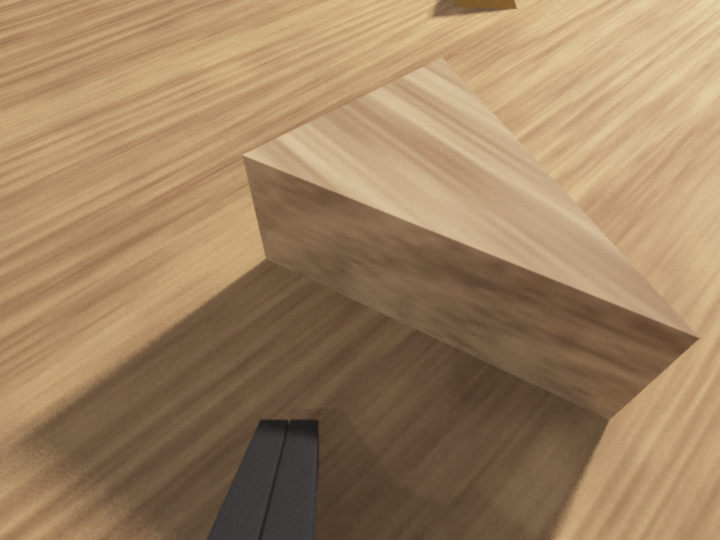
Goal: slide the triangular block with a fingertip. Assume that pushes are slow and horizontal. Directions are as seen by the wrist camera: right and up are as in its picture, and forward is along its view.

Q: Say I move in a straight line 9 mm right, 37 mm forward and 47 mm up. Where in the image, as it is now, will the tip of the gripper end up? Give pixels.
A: [337, 233]

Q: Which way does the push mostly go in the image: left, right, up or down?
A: up

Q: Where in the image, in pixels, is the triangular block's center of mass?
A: [429, 217]

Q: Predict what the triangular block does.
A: It slides, and turns clockwise by about 25° (seen from above).
